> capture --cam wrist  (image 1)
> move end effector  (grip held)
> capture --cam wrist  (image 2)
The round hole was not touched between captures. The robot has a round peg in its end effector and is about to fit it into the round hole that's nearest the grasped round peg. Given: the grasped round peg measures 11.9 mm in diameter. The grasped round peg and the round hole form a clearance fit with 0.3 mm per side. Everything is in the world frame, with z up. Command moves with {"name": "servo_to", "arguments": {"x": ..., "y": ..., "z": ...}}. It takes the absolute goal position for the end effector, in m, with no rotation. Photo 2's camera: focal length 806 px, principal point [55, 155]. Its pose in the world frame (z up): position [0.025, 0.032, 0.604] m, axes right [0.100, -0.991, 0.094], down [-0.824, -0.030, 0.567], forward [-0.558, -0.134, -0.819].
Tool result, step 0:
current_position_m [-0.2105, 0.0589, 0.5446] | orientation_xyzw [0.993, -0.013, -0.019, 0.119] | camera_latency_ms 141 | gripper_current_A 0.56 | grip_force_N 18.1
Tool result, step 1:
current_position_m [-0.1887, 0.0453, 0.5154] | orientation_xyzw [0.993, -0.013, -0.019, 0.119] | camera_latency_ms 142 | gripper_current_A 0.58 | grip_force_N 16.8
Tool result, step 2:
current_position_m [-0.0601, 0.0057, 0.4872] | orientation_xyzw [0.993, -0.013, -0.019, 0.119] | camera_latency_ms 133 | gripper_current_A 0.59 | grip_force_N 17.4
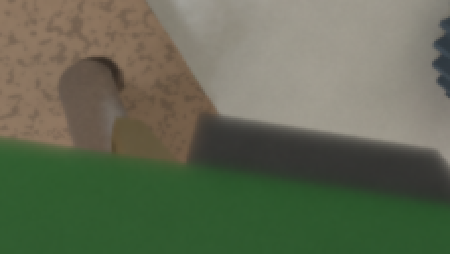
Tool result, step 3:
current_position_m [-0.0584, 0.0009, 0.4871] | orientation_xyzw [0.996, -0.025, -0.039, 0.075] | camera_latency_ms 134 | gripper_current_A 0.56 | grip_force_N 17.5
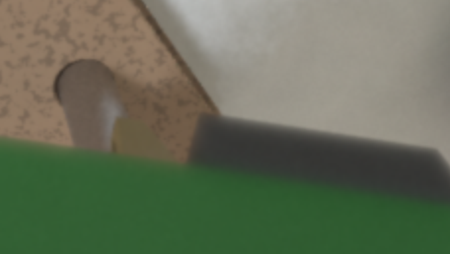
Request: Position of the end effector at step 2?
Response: [-0.0601, 0.0057, 0.4872]

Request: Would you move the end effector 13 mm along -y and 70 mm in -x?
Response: {"name": "servo_to", "arguments": {"x": -0.1284, "y": -0.0121, "z": 0.4871}}
